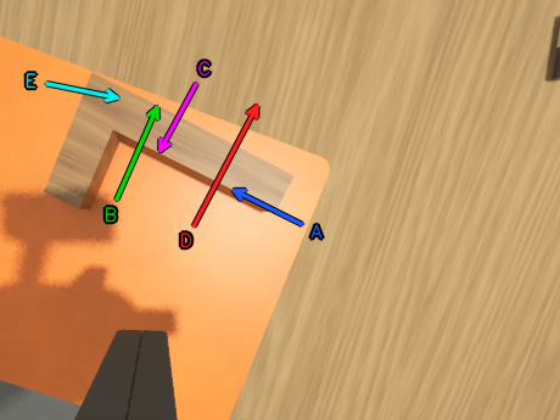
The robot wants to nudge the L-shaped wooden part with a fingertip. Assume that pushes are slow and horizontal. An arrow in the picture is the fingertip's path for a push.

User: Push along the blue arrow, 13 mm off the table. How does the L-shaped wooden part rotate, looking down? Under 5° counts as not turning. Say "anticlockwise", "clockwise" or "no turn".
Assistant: no turn
